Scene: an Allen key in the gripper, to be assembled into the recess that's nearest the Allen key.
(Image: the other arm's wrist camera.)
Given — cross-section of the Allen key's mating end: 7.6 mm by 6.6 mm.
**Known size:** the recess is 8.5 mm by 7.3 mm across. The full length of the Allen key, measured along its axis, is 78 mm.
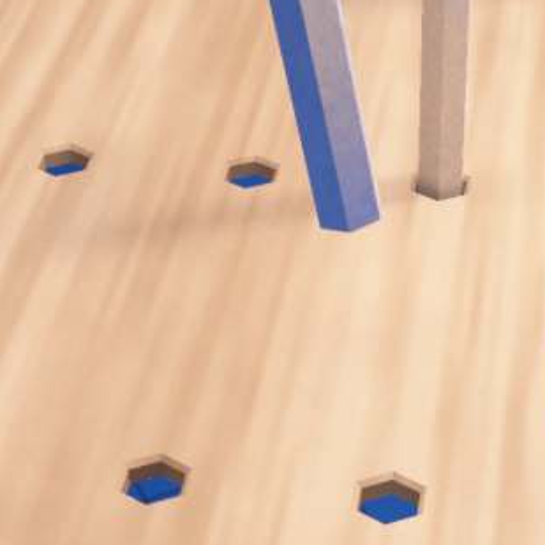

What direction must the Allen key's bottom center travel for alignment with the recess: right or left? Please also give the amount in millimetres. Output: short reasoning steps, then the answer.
Bottom at (351, 218), recess at (388, 497)
Gap along the axis ≈ 39.6 mm
Pushed straight in, it lands at (352, 494)
Its miss has a component of 36.8 px left
Scale that way ≈ 8.24 px/mm
Offset = 36.8 / 8.24 = 4.5 mm
Final answer: 4.5 mm right

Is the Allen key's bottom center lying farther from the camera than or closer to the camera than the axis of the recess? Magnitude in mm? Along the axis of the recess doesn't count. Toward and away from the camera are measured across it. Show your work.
Bottom at (351, 218), recess at (388, 497)
Gap along the axis ≈ 39.6 mm
Pushed straight in, it lands at (352, 494)
Its miss has a component of 2.4 px farther from the camera
Scale that way ≈ 5.42 px/mm
Offset = 2.4 / 5.42 = 0.4 mm
Final answer: 0.4 mm farther

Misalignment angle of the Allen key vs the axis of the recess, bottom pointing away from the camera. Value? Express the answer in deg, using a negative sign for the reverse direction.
-4

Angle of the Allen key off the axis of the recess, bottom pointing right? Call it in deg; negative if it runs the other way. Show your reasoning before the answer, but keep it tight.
Bottom at (351, 218)
20 mm back along its center line: (315, 48)
If it were straight, that would be at (351, 51)
The difference has a component of 36.1 px left
At about 9.84 px/mm, that's 36.1 / 9.84 = 3.7 mm
Its rear end leans asin(3.7 / 20) = 11° that way, so its bottom points right
Final answer: 11

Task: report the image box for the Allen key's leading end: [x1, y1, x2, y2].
[325, 204, 377, 233]

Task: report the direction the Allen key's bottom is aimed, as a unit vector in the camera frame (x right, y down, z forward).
[0.18, 0.80, 0.57]

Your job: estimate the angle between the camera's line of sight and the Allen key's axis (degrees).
62
